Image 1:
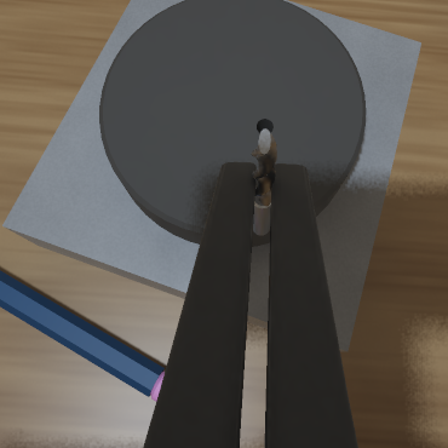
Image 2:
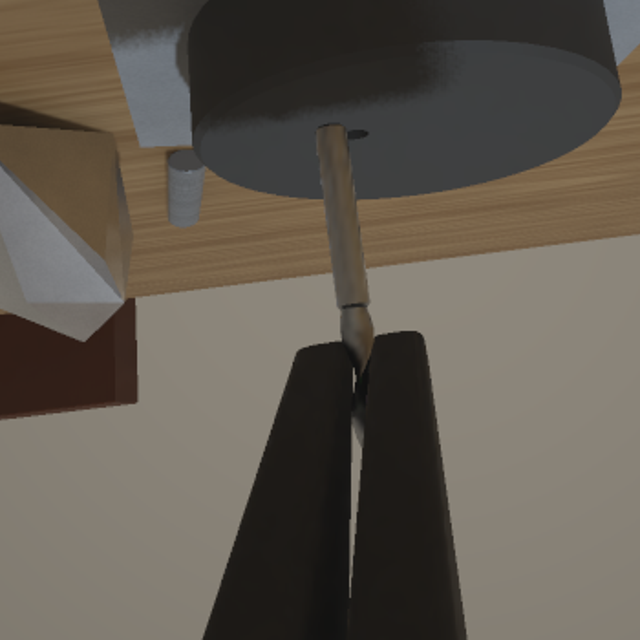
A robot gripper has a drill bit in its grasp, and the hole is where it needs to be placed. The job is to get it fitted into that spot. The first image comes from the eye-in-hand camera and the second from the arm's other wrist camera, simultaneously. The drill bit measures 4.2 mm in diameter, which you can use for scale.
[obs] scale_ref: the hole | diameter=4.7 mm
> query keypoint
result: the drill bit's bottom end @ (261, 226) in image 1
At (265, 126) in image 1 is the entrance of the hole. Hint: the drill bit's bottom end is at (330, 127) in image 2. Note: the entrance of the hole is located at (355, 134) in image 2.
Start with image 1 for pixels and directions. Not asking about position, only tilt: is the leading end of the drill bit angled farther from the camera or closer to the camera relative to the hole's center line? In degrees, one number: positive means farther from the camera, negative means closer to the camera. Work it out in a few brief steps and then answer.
Leading end at (261, 226)
50 mm back along its center line: (264, 150)
If it were straight, that would be at (272, 161)
The difference has a component of 10.4 px farther from the camera
At about 6.11 px/mm, that's 10.4 / 6.11 = 1.7 mm
Its tail end leans asin(1.7 / 50) = 2° that way, so its leading end points closer to the camera
Answer: -2
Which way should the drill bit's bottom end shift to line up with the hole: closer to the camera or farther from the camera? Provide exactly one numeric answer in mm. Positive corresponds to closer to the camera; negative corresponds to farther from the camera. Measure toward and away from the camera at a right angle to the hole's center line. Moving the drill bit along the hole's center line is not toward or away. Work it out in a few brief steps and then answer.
Image 1: leading end at (261, 226), hole at (265, 126)
Image 2: leading end at (330, 127), hole at (355, 134)
Let g be the gap along the axis, d the offset away from image 1's camera, and s the offset to the right in image 1
s ≈ 2.5 mm
In image 1 it looks -23.5 mm out along the axis: 0.36 g + 0.93 d - 0.02 s = -23.5
In image 2 it looks -1.3 mm out along the axis: 0.94 g + 0.34 d + 0.01 s = -1.3
Solving: g = 9.0 mm, d = -28.7 mm
Answer: -28.7
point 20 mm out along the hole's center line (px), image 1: (268, 96)
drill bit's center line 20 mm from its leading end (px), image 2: (349, 275)
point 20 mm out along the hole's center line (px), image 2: (367, 250)
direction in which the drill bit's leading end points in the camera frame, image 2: [-0.15, -0.96, 0.24]
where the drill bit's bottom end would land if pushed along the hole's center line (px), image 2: (324, 66)
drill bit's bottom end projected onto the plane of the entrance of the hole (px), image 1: (260, 234)
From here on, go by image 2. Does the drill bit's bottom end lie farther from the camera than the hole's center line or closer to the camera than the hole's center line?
closer
